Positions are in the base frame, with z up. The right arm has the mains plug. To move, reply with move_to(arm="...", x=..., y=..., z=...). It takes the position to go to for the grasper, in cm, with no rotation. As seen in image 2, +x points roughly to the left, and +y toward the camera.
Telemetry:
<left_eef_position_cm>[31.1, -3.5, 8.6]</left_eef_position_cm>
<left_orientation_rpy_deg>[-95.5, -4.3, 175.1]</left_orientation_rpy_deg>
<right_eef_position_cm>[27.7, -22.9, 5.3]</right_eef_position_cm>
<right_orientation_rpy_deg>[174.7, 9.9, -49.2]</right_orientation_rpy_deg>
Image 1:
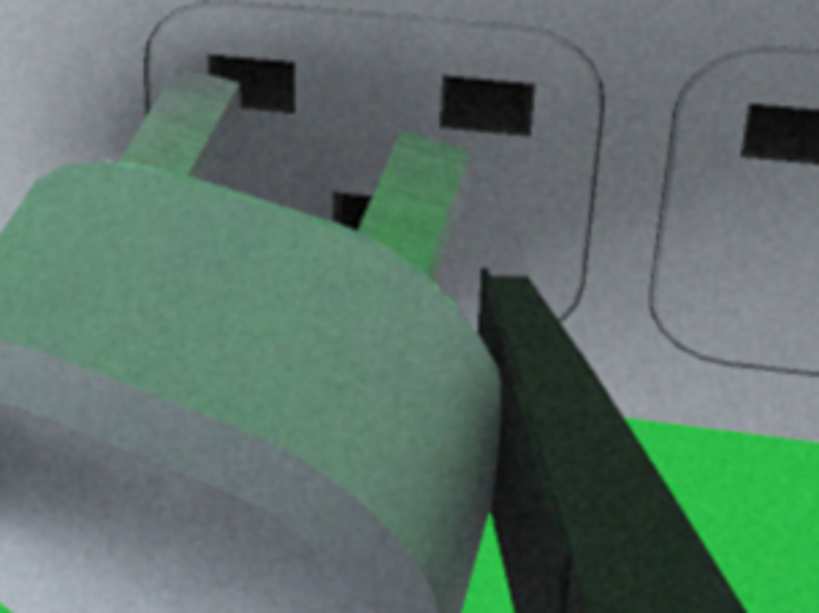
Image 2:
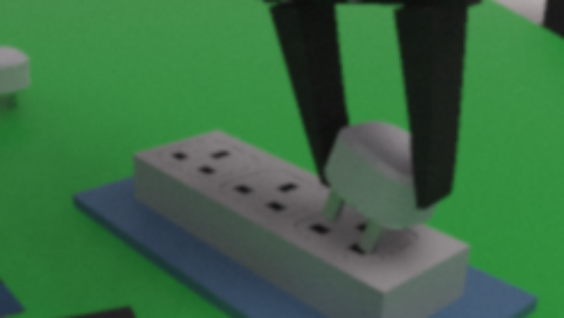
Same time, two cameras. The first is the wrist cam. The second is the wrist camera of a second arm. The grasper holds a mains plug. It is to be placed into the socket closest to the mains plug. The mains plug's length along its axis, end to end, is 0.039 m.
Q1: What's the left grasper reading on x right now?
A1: 31.1 cm
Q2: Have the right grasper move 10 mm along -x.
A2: move_to(arm="right", x=26.7, y=-22.9, z=5.3)
